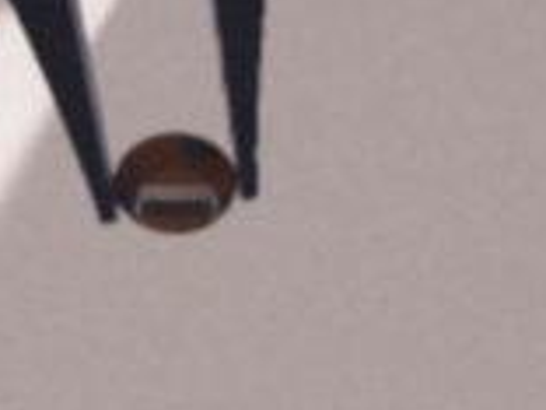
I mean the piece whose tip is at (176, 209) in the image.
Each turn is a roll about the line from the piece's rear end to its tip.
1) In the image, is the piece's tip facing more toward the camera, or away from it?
toward

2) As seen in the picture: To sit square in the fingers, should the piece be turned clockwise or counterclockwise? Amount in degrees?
counterclockwise, 10 degrees
